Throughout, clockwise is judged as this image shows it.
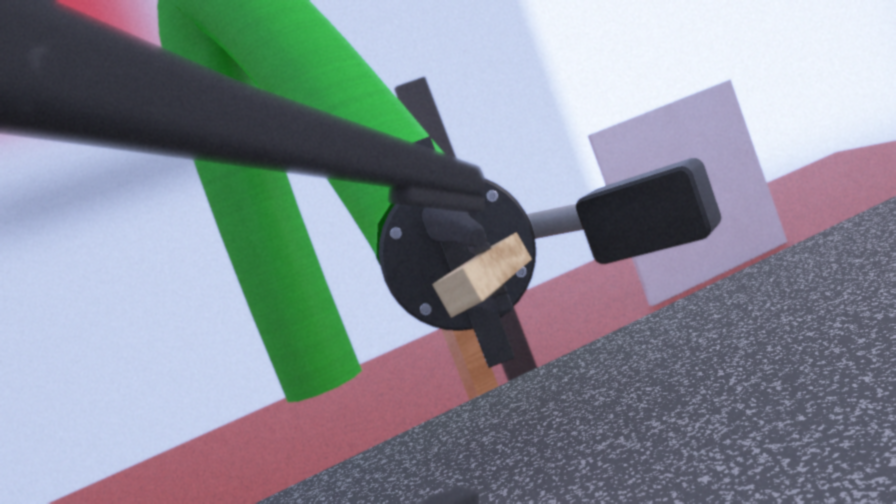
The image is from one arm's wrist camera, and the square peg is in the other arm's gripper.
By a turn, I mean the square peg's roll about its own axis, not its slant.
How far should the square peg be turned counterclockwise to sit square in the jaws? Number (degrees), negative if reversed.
-9
